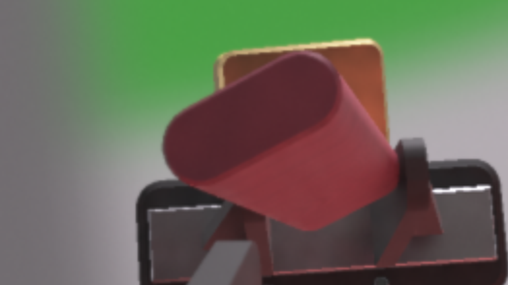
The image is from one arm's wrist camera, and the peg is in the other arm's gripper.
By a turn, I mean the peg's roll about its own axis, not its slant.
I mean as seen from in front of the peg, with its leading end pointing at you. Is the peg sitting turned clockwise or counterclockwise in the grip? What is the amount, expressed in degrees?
22° counterclockwise
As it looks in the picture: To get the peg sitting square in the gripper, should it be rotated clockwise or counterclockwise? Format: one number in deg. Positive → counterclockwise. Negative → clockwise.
-22
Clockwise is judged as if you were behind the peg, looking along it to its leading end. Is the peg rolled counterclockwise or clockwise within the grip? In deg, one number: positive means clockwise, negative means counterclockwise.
22
